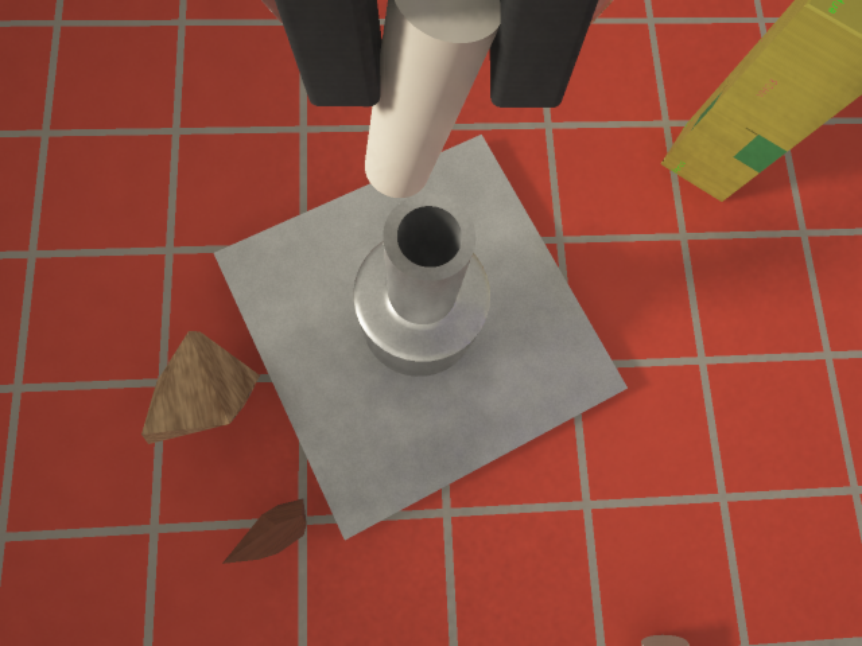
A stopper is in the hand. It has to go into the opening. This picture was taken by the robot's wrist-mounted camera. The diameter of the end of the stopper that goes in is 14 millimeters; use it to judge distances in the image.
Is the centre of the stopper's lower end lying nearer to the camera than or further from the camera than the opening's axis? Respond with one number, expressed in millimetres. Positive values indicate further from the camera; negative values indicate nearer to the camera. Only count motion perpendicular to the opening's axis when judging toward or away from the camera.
8

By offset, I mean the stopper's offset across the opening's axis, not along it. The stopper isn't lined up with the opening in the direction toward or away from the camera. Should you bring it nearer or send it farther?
Nearer

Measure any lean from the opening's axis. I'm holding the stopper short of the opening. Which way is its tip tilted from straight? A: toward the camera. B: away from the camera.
A

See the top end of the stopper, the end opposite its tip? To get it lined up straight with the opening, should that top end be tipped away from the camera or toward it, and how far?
Toward the camera, 2 degrees.

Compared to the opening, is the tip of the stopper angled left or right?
Left.

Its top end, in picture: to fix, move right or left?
left
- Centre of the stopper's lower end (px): (397, 168)
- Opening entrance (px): (429, 236)
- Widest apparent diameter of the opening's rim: 65 px
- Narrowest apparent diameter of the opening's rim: 61 px
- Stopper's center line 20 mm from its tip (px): (415, 107)
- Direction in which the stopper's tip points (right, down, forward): [-0.21, 0.24, 0.95]
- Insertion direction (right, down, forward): [-0.05, 0.22, 0.98]
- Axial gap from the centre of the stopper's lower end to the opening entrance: 15 mm
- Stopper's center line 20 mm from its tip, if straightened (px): (396, 109)
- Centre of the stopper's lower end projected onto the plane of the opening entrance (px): (397, 201)
